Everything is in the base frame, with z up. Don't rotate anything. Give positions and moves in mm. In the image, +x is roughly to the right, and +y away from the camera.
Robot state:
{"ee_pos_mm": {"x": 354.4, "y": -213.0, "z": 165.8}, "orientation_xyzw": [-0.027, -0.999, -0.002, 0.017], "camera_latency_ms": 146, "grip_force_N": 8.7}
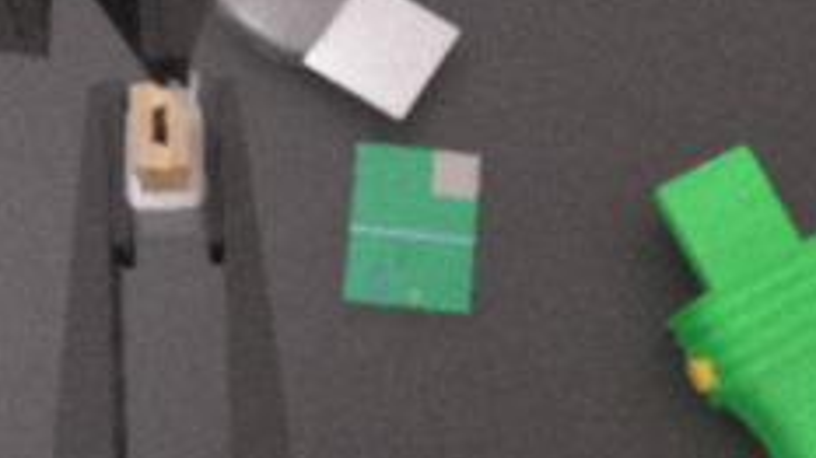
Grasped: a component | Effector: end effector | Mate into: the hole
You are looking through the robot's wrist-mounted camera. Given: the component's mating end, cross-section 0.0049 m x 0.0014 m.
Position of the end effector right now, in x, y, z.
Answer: {"x": 354.4, "y": -213.0, "z": 165.8}

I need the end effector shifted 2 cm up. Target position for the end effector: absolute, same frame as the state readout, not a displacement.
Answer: {"x": 354.4, "y": -213.0, "z": 185.8}
